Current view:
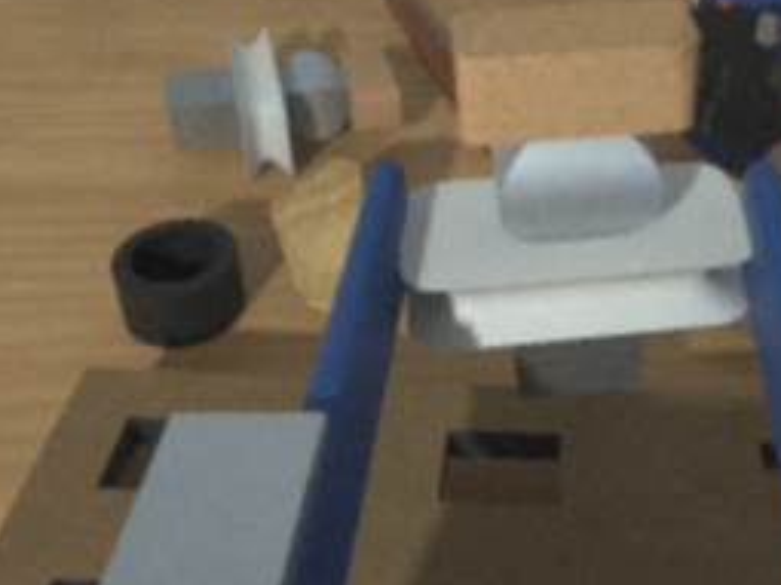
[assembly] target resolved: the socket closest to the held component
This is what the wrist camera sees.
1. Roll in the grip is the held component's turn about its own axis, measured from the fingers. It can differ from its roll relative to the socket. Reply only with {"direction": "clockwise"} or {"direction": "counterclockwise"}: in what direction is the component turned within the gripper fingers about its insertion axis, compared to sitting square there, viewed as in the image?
{"direction": "counterclockwise"}

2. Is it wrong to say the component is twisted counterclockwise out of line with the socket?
No

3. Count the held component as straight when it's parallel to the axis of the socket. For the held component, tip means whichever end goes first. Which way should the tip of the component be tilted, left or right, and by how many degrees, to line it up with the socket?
Left, 3 degrees

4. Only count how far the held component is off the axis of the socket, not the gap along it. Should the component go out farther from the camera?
Yes

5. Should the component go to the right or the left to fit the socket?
It should go to the left.

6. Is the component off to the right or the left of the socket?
It's off to the right.
